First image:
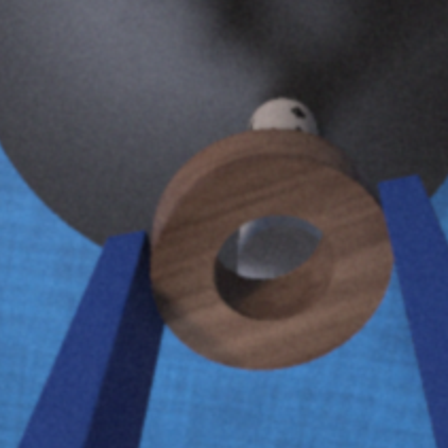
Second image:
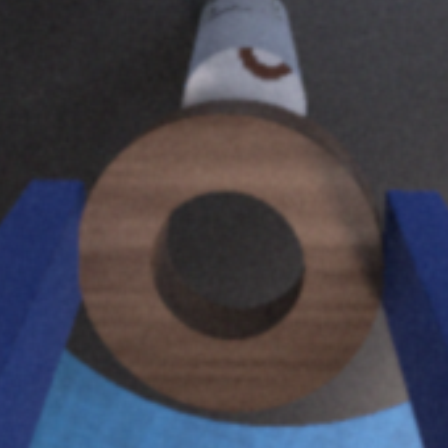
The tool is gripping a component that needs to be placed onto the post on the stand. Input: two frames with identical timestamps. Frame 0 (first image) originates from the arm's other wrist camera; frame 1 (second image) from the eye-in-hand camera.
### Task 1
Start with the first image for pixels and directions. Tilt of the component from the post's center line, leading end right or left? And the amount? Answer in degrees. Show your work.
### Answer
Leading end at [266, 229]
10 mm back along its center line: [275, 271]
If it were straight, that would be at [265, 269]
The difference has a component of 9.4 px right
At about 7.03 px/mm, that's 9.4 / 7.03 = 1.3 mm
Its back end leans asin(1.3 / 10) = 7° that way, so its leading end points left
Final answer: 7° left
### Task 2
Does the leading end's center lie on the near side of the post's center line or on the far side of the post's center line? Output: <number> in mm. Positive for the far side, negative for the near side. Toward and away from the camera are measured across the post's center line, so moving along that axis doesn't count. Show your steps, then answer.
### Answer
The first image: leading end at [266, 229], post at [283, 266]
The second image: leading end at [237, 239], post at [244, 107]
Let g be the gap along the axis, d the offset away from the first image's camera, and s the offset to the right in the first image
s ≈ -2.8 mm
In the first image it looks -5.3 mm out along the axis: 0.56 g + 0.83 d + 0.01 s = -5.3
In the second image it looks 16.0 mm out along the axis: 0.27 g - 0.93 d - 0.24 s = 16.0
Solving: g = 10.5 mm, d = -13.4 mm
Final answer: -13.4
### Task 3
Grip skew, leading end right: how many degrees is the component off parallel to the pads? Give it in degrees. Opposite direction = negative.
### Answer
-7
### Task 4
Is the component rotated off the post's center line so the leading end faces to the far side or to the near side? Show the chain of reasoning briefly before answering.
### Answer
Leading end at [266, 229]
10 mm back along its center line: [275, 271]
If it were straight, that would be at [265, 269]
The difference has a component of 2.8 px to the far side
At about 6.24 px/mm, that's 2.8 / 6.24 = 0.4 mm
Its back end leans asin(0.4 / 10) = 2° that way, so its leading end points to the near side
Final answer: Near side
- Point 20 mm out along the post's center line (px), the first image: [284, 350]
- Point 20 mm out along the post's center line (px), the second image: [243, 157]
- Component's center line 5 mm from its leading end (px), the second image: [232, 252]
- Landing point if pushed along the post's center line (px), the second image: [238, 207]
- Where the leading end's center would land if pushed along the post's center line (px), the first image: [267, 194]
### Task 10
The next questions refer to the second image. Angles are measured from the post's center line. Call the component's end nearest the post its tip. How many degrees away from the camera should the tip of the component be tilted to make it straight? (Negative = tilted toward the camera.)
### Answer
-4°
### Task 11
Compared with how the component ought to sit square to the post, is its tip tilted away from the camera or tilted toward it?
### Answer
Away from the camera
